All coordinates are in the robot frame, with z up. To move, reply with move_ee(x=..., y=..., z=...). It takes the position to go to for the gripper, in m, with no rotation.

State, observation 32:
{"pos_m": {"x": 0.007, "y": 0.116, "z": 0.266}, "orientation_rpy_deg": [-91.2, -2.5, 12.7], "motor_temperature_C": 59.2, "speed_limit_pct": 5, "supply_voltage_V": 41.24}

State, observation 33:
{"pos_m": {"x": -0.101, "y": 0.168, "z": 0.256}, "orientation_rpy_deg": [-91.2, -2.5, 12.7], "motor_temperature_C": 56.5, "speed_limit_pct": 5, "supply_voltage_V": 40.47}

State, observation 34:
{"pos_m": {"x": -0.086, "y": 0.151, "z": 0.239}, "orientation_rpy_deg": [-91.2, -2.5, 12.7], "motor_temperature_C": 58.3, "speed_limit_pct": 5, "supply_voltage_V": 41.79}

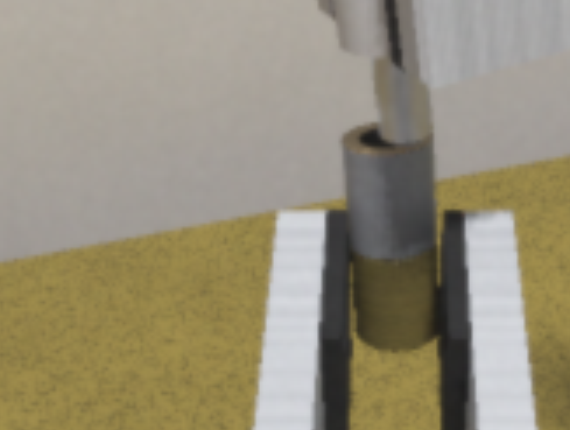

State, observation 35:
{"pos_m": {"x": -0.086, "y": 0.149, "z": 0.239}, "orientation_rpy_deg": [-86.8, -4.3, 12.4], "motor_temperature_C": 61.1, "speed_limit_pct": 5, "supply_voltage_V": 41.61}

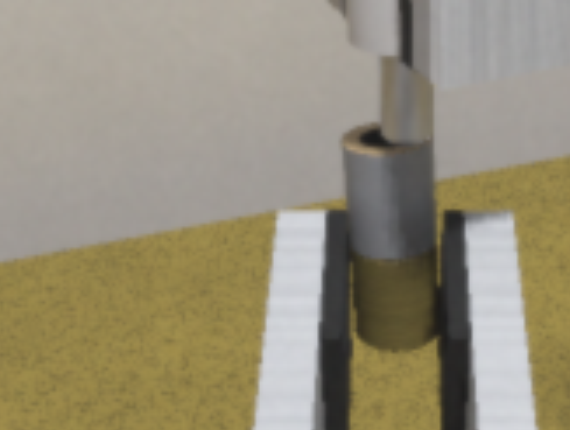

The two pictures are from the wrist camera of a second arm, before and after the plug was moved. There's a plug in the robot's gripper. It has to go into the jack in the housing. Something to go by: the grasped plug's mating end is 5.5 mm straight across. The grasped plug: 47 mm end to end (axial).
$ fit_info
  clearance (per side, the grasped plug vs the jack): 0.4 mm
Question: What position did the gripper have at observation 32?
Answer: {"x": 0.007, "y": 0.116, "z": 0.266}
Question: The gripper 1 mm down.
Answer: move_ee(x=-0.086, y=0.149, z=0.238)
